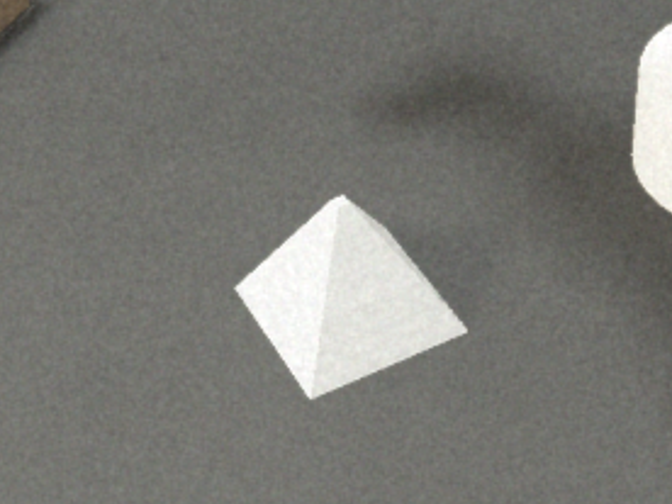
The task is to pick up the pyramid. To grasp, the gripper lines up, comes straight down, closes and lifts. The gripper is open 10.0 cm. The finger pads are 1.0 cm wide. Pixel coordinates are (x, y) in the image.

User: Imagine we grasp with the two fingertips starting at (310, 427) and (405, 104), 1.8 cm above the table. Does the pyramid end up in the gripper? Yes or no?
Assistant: No
